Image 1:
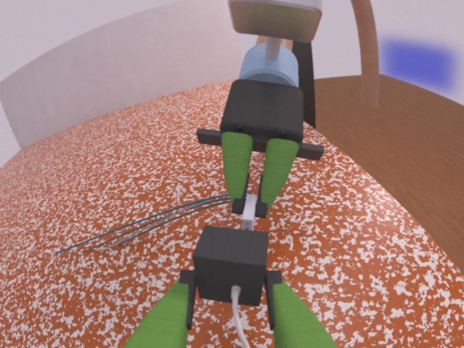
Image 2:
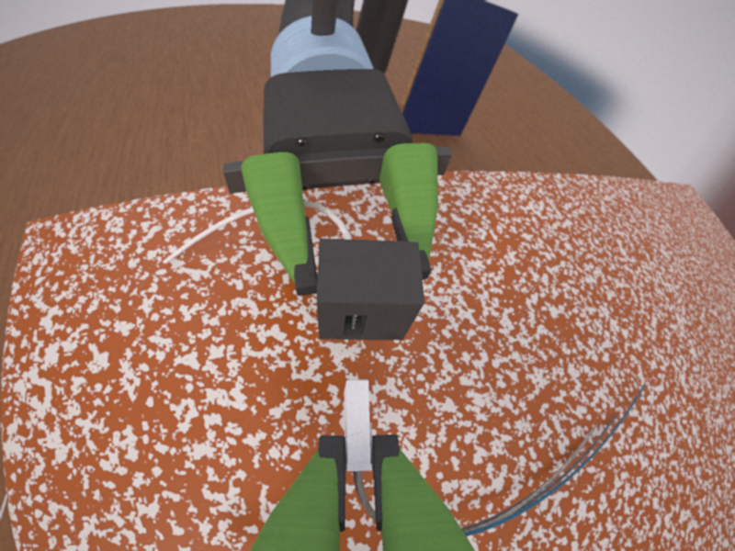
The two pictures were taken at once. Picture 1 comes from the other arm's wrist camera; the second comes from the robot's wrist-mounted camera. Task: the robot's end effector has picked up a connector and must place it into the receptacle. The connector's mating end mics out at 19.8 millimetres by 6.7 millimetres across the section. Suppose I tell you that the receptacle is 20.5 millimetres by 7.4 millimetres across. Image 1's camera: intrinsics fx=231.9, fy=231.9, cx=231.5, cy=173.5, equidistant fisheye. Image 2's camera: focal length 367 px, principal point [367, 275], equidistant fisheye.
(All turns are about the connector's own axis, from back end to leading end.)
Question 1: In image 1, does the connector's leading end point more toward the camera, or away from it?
toward
